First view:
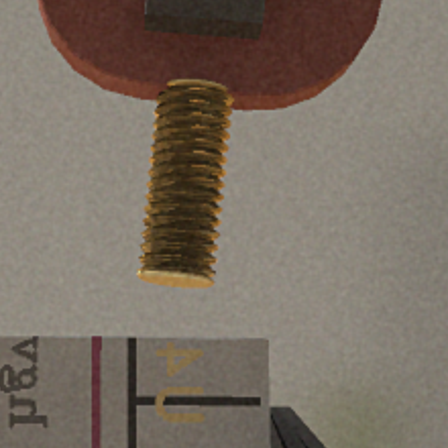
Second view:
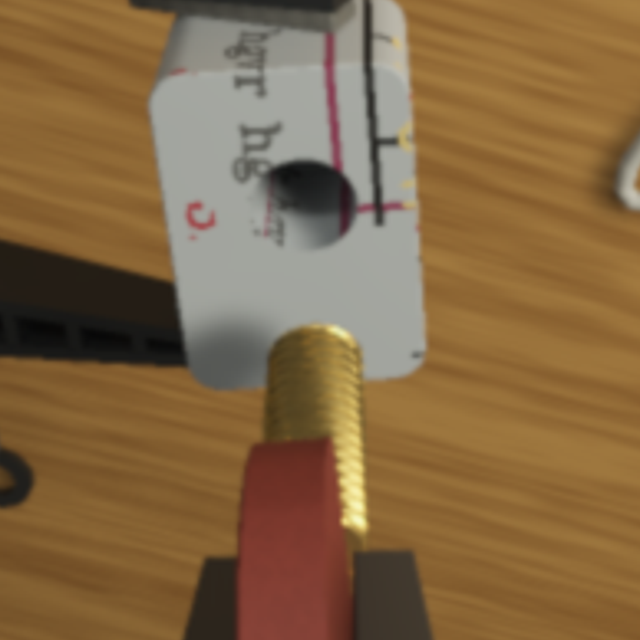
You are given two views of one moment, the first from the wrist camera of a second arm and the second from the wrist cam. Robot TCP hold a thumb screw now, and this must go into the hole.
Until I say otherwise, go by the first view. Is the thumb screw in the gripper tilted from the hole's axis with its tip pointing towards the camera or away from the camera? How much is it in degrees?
1° towards

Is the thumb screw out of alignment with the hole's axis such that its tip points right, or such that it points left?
Left

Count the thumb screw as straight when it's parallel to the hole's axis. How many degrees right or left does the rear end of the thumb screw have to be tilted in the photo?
6° left.

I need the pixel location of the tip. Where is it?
[175, 282]

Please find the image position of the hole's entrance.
[66, 344]

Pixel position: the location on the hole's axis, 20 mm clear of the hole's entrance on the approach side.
[68, 185]

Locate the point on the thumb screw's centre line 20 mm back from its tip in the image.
[191, 126]

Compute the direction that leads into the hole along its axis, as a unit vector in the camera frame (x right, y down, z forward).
[-0.01, 0.99, -0.13]

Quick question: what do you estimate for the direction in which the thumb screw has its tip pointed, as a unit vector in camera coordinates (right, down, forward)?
[-0.11, 0.98, -0.13]

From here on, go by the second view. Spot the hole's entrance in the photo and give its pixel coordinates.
[304, 205]

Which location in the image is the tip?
[315, 357]

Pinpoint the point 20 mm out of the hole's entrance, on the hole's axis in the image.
[296, 318]

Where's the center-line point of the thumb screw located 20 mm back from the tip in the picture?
[312, 509]

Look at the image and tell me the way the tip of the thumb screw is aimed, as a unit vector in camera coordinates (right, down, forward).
[-0.10, -0.54, 0.84]

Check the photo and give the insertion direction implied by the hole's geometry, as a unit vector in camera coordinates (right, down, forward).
[-0.09, -0.44, 0.89]

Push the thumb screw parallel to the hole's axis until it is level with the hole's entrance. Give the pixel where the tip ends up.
[317, 313]

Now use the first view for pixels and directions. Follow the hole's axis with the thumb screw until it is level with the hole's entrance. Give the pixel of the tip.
[175, 345]

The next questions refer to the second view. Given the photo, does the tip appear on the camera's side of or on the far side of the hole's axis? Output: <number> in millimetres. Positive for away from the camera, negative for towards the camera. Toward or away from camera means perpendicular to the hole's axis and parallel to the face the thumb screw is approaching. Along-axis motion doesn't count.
13

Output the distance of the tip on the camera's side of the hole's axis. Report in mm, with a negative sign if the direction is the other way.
-13
